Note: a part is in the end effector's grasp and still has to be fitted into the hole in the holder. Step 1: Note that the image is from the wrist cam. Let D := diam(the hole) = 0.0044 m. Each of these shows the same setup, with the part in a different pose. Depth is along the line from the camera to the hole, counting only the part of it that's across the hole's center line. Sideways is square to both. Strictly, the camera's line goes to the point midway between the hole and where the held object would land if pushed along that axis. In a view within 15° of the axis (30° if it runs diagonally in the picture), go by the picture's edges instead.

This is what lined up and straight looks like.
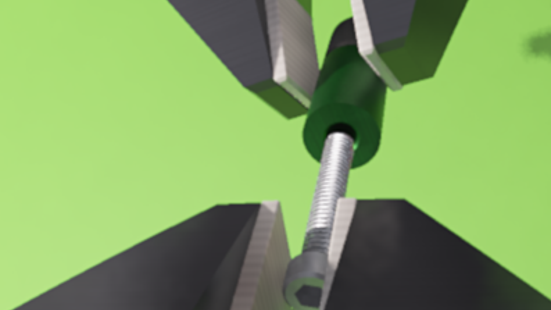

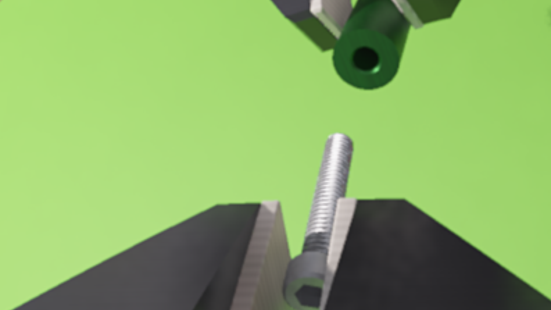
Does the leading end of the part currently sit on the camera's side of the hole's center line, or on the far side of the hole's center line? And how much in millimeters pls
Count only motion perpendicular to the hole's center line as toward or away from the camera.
2 mm to the far side
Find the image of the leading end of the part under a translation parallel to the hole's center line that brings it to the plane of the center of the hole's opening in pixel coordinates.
(366, 70)

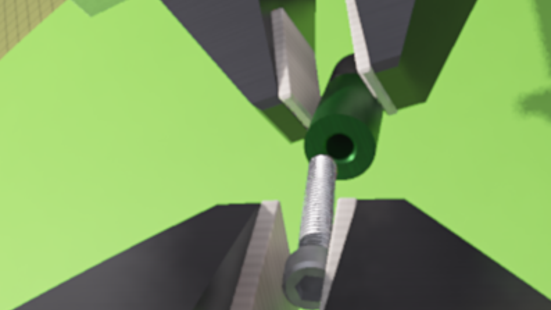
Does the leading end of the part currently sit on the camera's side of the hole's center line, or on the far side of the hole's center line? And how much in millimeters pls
0 mm
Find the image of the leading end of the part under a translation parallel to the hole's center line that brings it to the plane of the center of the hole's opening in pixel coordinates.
(330, 142)

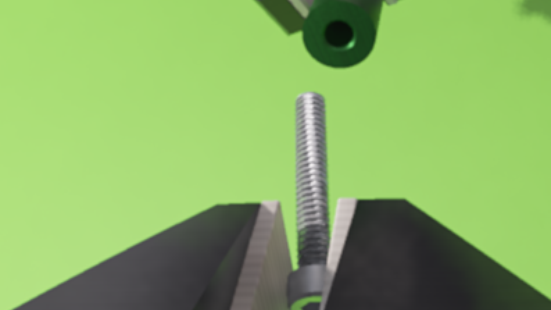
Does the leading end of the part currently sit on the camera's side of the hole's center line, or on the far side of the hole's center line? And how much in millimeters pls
3 mm to the far side
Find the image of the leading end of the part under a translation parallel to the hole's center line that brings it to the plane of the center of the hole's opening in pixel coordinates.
(326, 50)

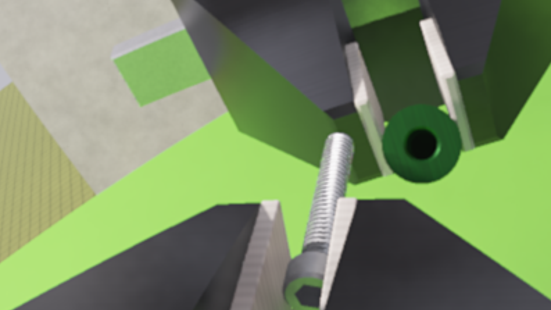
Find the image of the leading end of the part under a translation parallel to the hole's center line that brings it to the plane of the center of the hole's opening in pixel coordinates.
(341, 145)

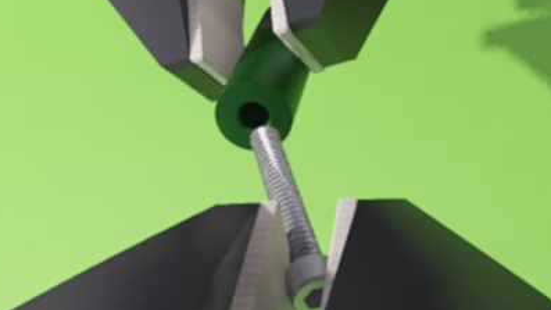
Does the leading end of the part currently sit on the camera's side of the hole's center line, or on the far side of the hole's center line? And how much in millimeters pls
1 mm to the far side
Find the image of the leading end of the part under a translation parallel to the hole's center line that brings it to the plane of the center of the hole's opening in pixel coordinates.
(268, 127)

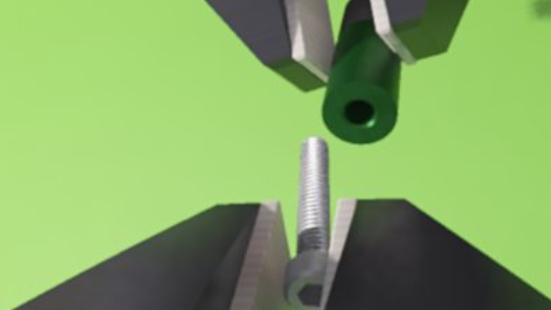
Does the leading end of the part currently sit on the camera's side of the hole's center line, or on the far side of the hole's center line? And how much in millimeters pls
2 mm to the far side
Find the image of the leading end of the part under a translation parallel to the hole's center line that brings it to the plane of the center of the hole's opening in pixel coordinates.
(321, 119)

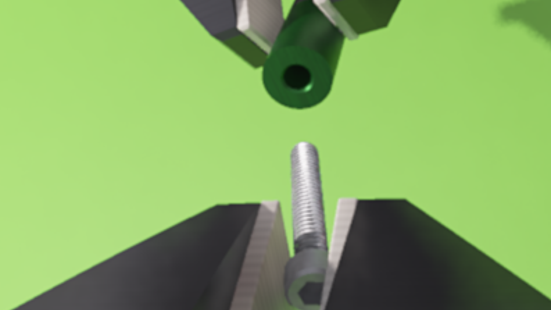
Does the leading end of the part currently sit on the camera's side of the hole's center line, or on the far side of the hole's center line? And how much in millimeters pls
3 mm to the far side
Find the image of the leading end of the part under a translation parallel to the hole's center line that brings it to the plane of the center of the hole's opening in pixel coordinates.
(319, 100)
